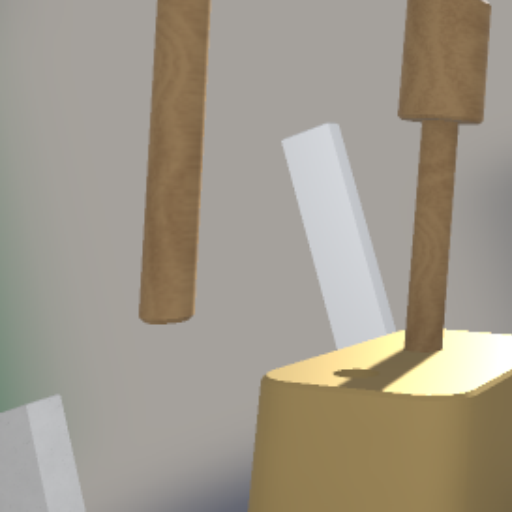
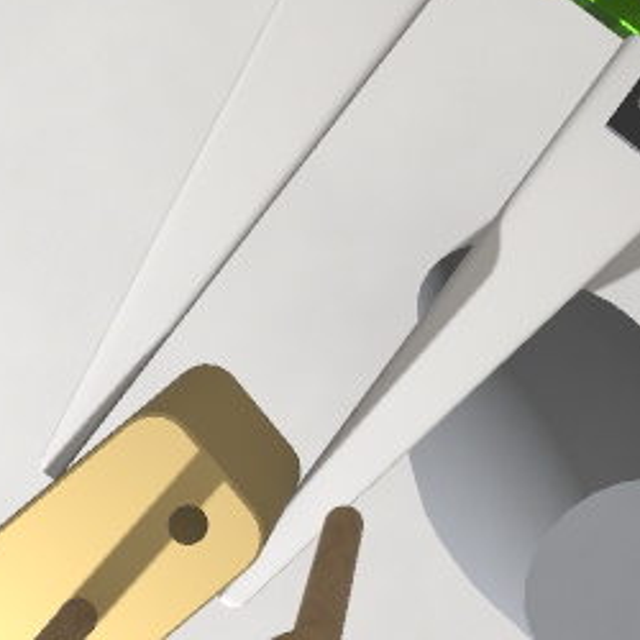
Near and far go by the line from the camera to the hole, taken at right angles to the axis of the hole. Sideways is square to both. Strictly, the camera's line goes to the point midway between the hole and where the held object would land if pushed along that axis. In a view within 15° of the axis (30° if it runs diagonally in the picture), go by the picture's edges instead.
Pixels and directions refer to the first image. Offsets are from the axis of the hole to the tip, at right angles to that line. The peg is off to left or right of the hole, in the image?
Left
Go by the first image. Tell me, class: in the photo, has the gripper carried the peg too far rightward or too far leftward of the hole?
It has carried it too far leftward.
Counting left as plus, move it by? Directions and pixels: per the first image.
-22.0 mm
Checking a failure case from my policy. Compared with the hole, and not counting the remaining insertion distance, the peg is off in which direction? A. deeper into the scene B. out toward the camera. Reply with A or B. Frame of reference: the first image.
B
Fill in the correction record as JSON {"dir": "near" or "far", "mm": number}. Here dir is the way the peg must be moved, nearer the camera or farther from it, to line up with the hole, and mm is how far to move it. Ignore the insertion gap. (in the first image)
{"dir": "far", "mm": 10.3}
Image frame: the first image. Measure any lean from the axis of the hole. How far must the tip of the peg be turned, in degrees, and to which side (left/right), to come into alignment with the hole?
3 degrees, left
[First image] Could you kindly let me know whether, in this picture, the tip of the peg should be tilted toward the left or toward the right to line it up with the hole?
The tip should be tilted toward the left.
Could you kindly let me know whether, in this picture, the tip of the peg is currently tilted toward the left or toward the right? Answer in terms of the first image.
The tip is tilted toward the right.
